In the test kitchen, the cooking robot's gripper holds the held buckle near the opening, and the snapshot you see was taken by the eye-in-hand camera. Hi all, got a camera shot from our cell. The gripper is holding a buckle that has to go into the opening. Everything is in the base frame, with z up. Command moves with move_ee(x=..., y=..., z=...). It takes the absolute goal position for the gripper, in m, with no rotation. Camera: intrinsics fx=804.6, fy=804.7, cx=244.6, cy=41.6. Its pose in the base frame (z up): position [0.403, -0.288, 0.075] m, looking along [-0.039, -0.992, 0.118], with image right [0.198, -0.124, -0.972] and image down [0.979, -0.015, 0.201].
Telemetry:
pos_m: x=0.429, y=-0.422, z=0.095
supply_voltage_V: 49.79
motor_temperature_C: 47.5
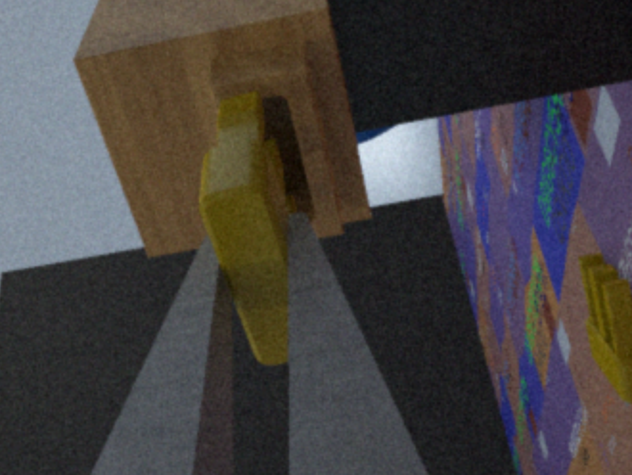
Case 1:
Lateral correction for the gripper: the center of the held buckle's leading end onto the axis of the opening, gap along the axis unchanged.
move_ee(x=0.434, y=-0.424, z=0.092)
